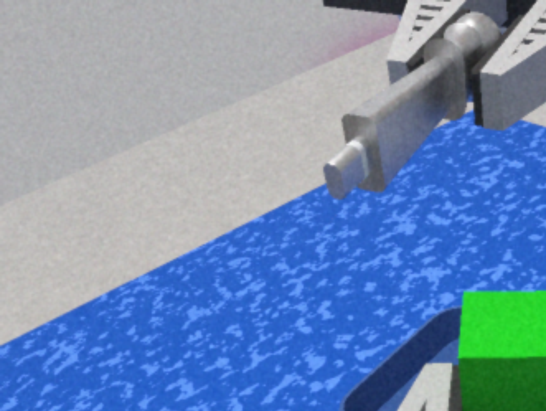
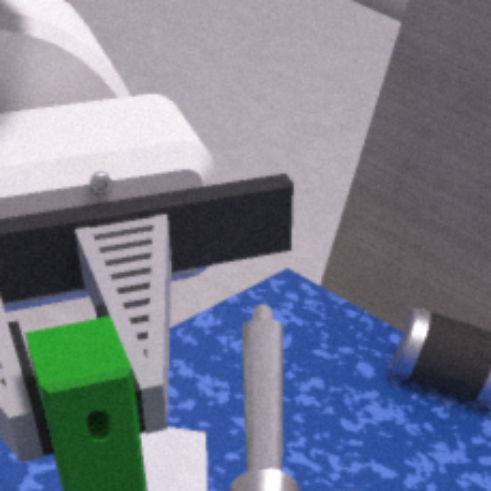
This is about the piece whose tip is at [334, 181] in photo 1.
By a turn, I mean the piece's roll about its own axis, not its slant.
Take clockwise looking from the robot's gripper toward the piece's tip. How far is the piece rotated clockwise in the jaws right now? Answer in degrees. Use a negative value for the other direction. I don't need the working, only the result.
0
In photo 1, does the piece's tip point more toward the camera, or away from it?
toward
